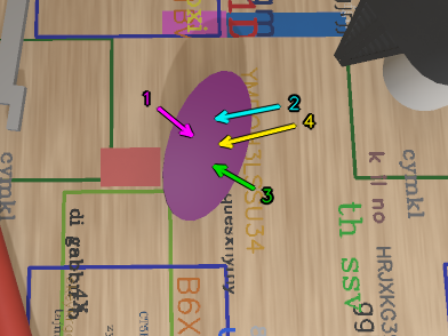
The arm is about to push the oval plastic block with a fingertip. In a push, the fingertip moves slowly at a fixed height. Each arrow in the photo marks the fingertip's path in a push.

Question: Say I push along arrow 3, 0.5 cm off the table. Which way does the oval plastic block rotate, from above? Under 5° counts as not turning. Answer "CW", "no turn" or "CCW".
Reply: CW
